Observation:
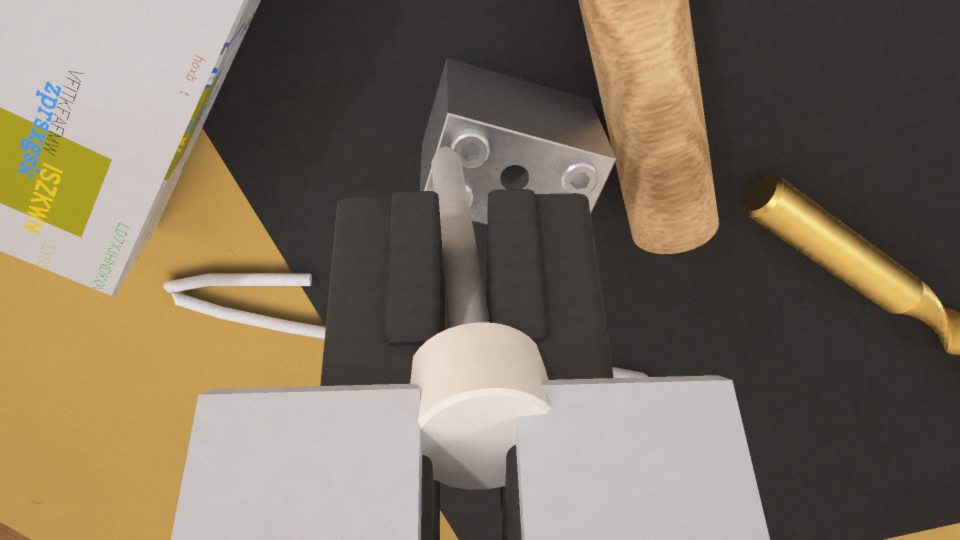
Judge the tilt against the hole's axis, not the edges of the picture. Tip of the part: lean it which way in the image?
Right
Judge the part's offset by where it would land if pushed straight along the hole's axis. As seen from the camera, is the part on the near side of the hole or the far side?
near
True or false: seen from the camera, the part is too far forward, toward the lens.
True
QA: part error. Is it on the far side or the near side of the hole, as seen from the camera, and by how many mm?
Near side, 7.3 mm
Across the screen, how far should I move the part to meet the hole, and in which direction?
11.9 mm to the right
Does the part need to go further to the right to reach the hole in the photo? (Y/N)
Y
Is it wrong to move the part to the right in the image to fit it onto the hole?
No
